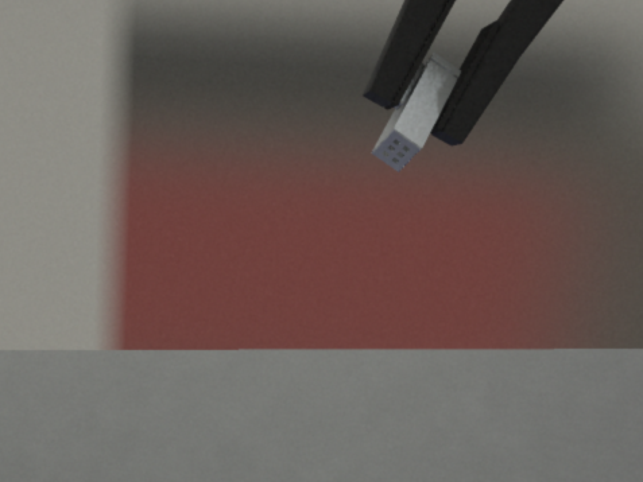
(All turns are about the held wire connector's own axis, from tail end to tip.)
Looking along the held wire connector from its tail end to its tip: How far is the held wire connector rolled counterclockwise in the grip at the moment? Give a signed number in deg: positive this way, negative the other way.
4

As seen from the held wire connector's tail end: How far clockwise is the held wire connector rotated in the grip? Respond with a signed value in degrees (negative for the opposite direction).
-4

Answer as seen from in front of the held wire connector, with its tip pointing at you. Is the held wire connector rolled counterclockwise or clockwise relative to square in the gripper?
clockwise

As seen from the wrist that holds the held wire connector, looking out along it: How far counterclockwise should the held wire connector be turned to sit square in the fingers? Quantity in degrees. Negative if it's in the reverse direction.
-4
